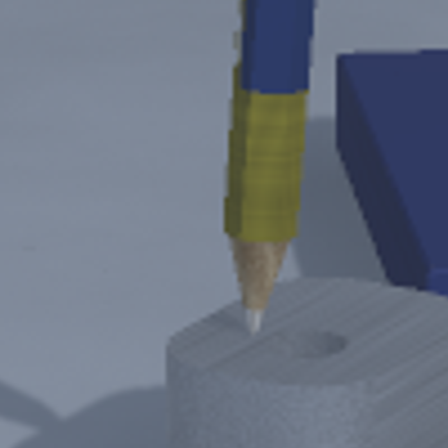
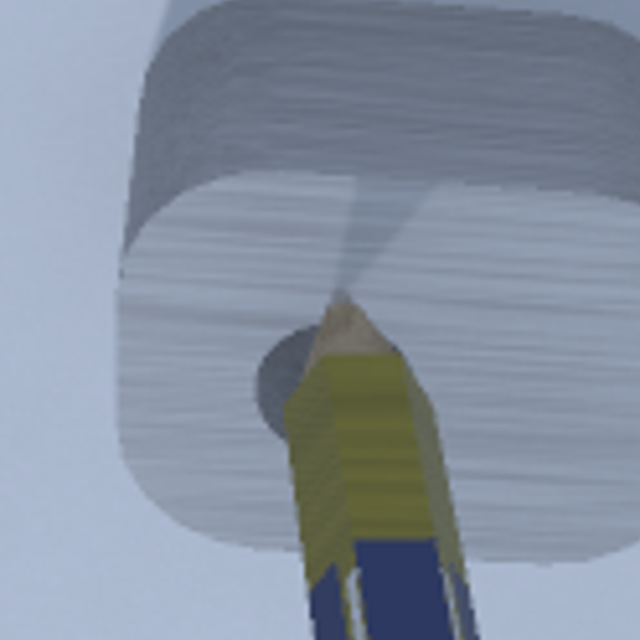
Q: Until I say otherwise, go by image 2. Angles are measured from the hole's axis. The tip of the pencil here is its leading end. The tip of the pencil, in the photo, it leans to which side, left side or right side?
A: left
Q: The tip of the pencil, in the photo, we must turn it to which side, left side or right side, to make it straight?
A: right
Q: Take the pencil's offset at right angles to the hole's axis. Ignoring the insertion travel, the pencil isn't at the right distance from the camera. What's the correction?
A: Move it farther from the camera.
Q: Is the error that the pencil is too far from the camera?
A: No
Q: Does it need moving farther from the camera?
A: Yes.
